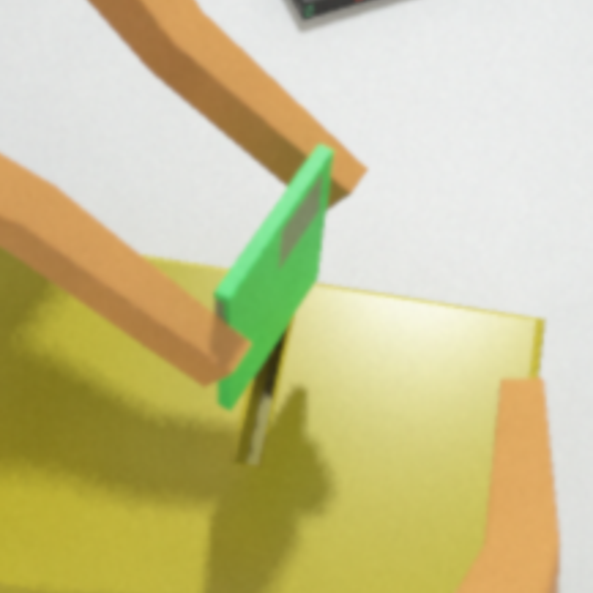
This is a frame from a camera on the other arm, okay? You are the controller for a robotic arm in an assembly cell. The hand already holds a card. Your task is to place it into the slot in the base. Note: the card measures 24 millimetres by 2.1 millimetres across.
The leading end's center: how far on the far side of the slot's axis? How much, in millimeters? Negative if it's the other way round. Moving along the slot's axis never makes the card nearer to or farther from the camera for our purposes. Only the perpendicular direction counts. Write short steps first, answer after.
Leading end at [269, 340], slot at [263, 384]
Gap along the axis ≈ 14.5 mm
Pushed straight in, it lands at [273, 387]
Its miss has a component of 3.9 px towards the camera
Scale that way ≈ 6.04 px/mm
Offset = 3.9 / 6.04 = 0.6 mm
Answer: -0.6
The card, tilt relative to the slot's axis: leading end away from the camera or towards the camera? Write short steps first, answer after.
If it were straight, the card would be seen about 29° from end-on
It's seen about 26° from end-on
Its top leans 29 - 26 = 3° towards the camera, so its leading end points away from the camera
Answer: away
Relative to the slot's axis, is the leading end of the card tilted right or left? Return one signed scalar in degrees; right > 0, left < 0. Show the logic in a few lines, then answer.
Leading end at [269, 340]
30 mm back along its center line: [275, 226]
If it were straight, that would be at [258, 218]
The difference has a component of 15.6 px right
At about 8.47 px/mm, that's 15.6 / 8.47 = 1.8 mm
Its top leans asin(1.8 / 30) = 3° that way, so its leading end points left
Answer: -3
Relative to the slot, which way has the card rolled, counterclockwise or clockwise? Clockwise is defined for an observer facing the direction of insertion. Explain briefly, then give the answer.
Across its leading end, its midline runs from [262, 336] to [275, 343]
Matched to the slot, that would run from [261, 338] to [276, 341]
So it's rolled about 19° clockwise
Answer: clockwise
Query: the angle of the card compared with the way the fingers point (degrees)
65 deg
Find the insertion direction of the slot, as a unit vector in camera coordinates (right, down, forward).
[-0.09, 0.53, 0.84]
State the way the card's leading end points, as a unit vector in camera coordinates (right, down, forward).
[-0.16, 0.49, 0.85]
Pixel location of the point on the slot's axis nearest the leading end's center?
[258, 337]
